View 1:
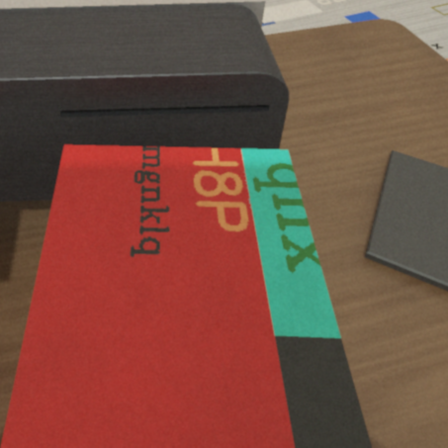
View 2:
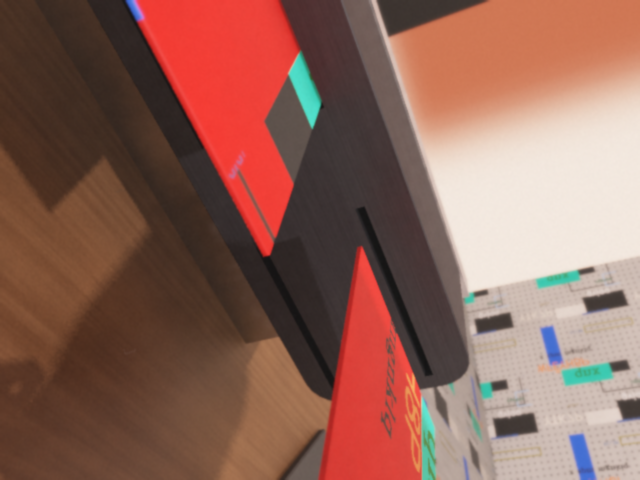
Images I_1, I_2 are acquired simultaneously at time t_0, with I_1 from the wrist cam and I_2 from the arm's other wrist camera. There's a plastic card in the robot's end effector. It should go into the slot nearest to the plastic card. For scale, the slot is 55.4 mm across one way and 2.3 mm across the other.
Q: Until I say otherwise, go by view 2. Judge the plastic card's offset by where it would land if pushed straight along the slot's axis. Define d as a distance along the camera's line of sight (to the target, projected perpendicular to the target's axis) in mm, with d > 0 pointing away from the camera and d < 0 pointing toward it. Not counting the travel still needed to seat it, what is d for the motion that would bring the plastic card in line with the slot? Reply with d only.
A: -1.2
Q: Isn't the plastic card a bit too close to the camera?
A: No
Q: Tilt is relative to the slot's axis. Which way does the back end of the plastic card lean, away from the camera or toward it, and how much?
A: Toward the camera, 4.0 degrees.
